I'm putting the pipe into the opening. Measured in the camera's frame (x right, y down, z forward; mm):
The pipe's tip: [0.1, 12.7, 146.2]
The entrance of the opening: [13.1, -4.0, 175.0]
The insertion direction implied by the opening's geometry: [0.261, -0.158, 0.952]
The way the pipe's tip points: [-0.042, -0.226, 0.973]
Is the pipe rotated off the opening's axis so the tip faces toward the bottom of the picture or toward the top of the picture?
Up

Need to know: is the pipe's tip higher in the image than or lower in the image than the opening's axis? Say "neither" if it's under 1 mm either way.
Lower

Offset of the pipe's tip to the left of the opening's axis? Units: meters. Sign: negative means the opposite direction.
0.0045

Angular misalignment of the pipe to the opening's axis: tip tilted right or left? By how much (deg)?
17.5° left
